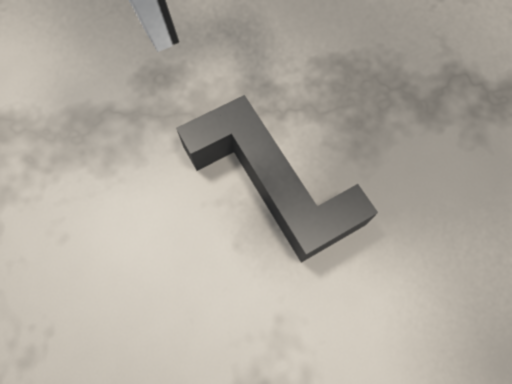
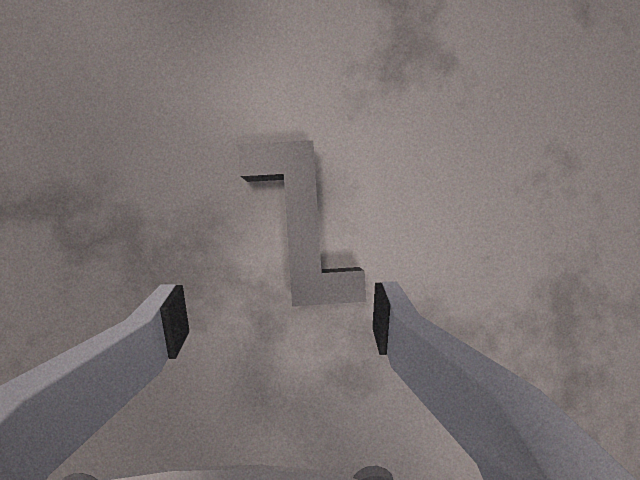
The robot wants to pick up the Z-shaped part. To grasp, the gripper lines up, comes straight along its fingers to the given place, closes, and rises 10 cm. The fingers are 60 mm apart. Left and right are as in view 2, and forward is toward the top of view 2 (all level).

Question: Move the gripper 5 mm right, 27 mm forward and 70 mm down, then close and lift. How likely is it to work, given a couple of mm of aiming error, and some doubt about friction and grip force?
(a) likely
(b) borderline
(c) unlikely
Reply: b

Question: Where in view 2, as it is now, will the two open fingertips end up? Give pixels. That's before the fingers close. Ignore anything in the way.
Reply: [241, 226] and [359, 225]

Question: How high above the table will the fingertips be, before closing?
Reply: 25 mm
